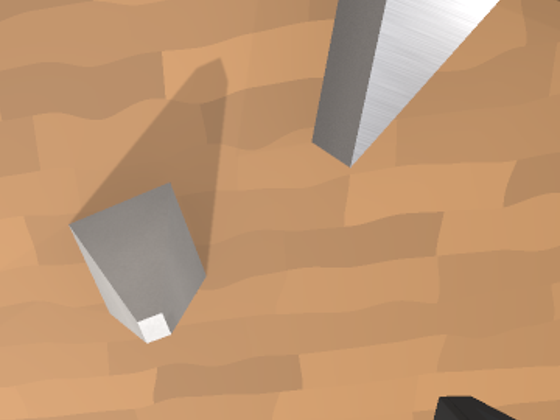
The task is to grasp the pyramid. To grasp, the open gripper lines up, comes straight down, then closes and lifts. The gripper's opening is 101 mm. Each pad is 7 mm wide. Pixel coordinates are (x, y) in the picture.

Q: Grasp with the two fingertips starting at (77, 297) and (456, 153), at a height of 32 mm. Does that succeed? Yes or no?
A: Yes
